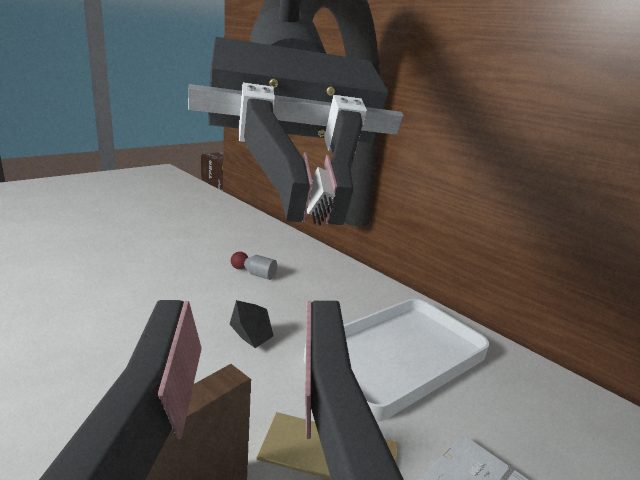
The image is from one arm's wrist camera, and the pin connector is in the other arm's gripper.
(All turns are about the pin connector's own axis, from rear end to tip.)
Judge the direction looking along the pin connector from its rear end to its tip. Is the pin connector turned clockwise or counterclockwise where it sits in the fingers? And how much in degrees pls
counterclockwise, 19°
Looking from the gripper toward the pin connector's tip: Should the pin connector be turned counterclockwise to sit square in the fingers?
no
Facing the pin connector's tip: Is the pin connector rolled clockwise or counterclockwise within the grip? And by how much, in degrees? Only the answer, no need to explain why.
clockwise, 19°
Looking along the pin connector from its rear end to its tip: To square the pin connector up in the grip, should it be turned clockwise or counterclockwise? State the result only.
clockwise
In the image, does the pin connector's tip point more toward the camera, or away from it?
toward
